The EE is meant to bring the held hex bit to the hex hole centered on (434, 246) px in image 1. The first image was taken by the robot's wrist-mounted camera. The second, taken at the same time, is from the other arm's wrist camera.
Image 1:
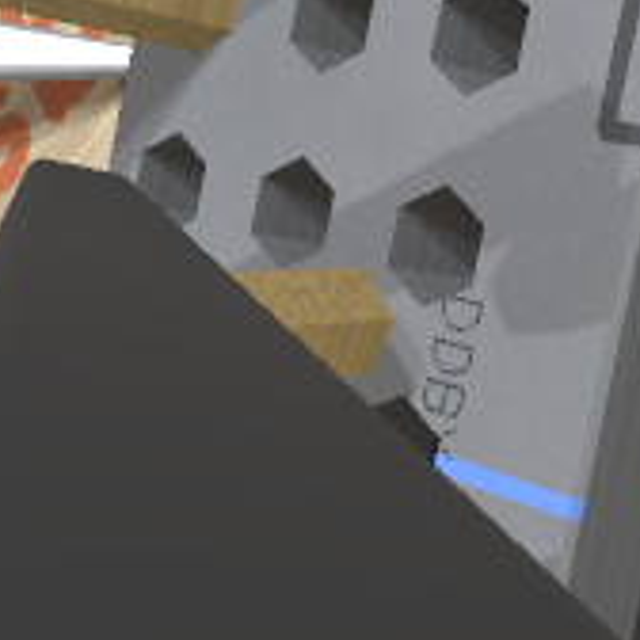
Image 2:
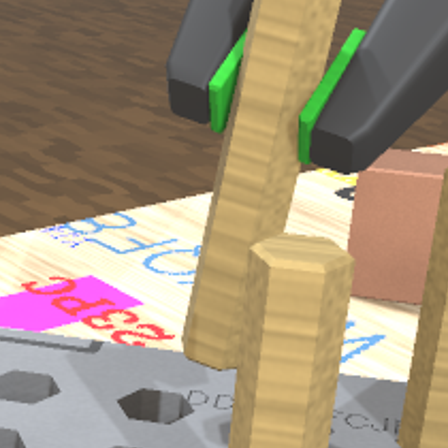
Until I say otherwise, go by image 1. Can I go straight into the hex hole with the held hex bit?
Not yet. Tilt the held hex bit's back end 7 deg toward the top of the picture, pivoting on its tip. Roll it 15 deg counterclockwise, as seen from its back end. Move the held hex bit 6.8 mm toward the top of the picture and 0.6 mm to the near side. Then push it straight in.
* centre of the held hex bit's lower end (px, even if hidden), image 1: (351, 321)
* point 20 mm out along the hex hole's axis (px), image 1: (262, 219)
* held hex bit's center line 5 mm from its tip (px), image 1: (307, 324)
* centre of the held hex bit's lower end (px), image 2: (215, 355)
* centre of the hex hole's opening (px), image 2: (155, 406)
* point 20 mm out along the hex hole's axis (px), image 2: (166, 256)
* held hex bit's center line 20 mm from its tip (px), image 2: (250, 201)
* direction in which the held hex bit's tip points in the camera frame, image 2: [-0.15, 0.86, 0.48]
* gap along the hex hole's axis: 8.0 mm
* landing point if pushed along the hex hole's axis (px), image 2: (209, 413)
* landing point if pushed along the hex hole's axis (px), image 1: (417, 329)
